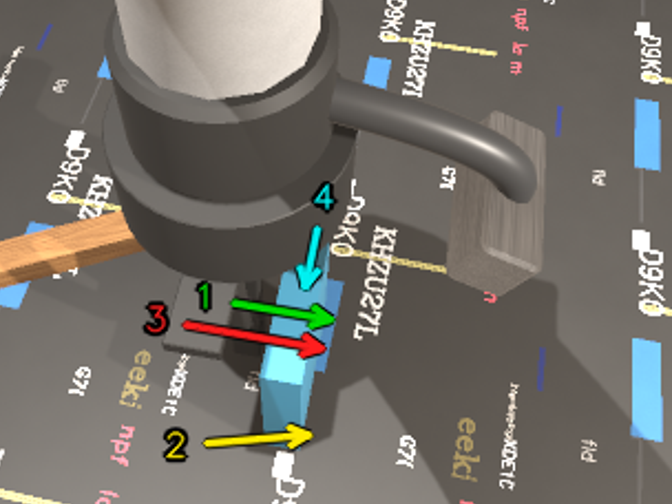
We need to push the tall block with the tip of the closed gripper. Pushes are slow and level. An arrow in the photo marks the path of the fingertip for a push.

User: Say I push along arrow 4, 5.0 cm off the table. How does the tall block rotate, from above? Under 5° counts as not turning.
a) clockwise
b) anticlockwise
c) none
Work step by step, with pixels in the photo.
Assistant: The push goes from (317, 229) to (305, 286).
In the photo, it goes mostly down.
The center of mass is at (296, 344). Projected to the push's height, it's at (296, 335).
The push's line passes through the center of mass.
Pushing down, through the center of mass, slides it with almost no turn.
Answer: c
